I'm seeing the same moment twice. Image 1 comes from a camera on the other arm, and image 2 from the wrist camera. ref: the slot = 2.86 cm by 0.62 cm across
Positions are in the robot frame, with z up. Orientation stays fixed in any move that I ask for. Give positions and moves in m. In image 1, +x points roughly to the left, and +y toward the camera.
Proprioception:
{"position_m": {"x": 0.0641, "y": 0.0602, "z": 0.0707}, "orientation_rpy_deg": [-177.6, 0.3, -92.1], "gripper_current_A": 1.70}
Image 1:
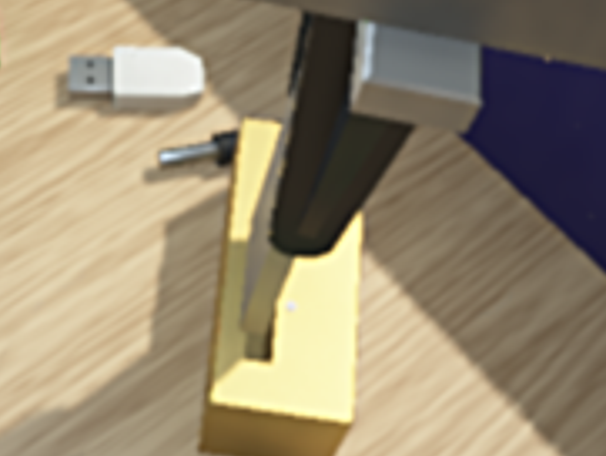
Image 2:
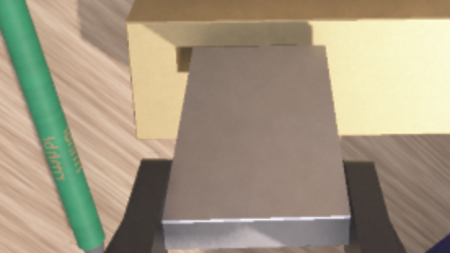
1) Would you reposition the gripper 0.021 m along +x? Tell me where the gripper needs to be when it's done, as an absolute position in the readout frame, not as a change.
{"x": 0.0851, "y": 0.0602, "z": 0.0707}
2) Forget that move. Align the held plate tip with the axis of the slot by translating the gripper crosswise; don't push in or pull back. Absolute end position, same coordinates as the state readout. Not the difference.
{"x": 0.0617, "y": 0.0641, "z": 0.0707}
